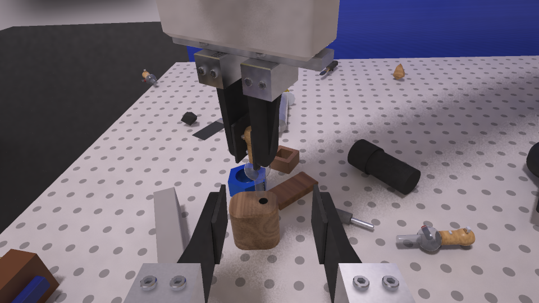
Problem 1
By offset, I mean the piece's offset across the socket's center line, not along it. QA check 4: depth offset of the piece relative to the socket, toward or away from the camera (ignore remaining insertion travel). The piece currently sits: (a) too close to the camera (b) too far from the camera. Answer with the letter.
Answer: a

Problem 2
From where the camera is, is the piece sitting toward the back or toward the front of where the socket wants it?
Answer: front

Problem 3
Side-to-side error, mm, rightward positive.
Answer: -2 mm

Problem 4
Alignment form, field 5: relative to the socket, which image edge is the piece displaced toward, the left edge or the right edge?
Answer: Left edge

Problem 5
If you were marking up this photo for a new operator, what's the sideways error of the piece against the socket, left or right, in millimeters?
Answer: Left, 2 mm
